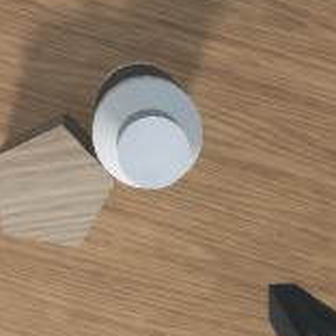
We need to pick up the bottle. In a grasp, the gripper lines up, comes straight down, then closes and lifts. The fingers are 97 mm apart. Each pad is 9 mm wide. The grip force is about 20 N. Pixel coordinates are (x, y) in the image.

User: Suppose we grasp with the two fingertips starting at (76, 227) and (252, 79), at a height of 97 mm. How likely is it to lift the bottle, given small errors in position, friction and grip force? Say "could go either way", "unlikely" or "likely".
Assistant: could go either way
